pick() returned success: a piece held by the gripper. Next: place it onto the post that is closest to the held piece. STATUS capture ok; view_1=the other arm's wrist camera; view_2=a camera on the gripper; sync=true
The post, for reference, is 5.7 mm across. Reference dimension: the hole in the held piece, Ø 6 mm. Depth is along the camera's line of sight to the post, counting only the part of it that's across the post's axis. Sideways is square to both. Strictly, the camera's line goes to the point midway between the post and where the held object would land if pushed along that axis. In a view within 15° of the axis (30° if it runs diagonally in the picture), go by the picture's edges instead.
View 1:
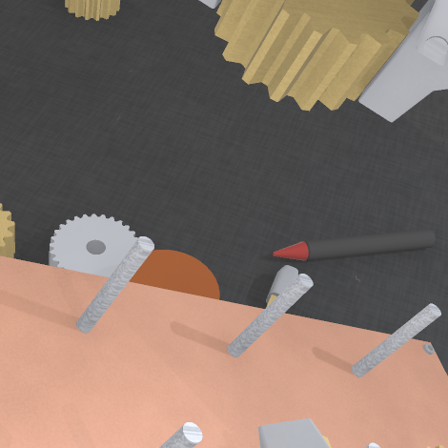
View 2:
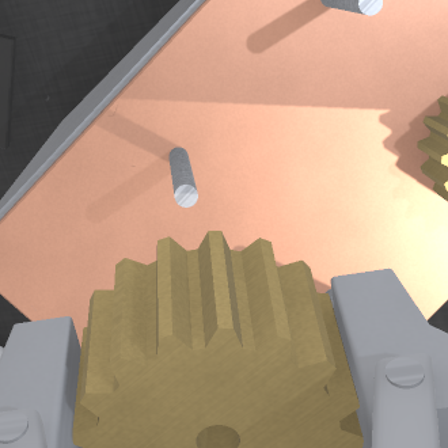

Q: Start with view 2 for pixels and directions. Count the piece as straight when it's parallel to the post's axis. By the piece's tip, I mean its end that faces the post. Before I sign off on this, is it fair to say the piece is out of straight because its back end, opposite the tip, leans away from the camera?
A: Yes
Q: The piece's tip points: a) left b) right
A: b
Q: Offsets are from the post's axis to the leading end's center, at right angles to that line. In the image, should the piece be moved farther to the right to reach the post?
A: Yes
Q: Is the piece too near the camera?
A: No
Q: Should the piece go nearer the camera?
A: Yes
